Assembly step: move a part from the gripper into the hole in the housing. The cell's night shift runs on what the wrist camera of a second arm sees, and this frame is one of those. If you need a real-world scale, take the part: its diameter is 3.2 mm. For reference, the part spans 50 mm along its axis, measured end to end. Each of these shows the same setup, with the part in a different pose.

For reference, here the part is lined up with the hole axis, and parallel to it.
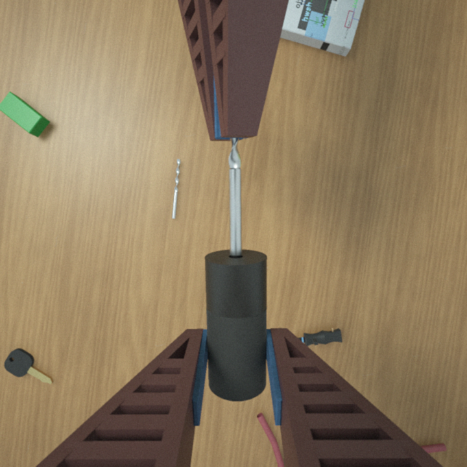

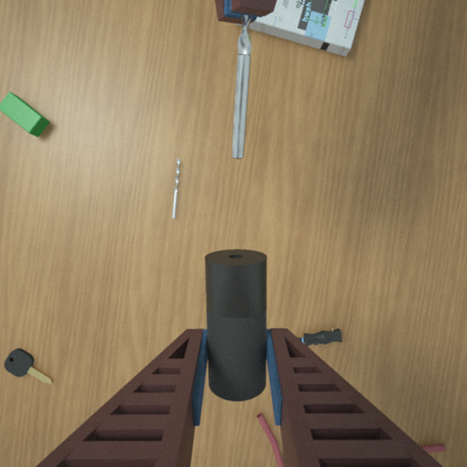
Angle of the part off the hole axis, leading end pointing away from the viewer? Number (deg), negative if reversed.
10.6
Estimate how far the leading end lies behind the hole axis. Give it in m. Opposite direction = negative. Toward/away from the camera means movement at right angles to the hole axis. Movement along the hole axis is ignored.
-0.001
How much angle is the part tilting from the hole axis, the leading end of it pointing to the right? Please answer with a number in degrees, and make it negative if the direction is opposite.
-4.4
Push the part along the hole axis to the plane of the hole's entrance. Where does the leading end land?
(238, 257)

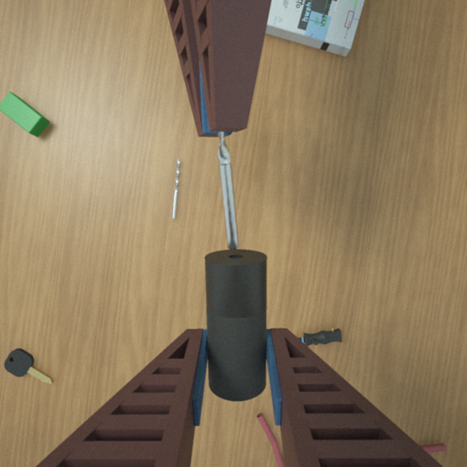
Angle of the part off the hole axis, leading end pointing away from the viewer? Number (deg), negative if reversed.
8.1
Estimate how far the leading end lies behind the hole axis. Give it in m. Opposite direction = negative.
0.002
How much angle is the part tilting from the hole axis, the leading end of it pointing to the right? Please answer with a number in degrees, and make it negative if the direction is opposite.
4.7
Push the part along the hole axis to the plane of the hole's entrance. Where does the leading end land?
(233, 254)
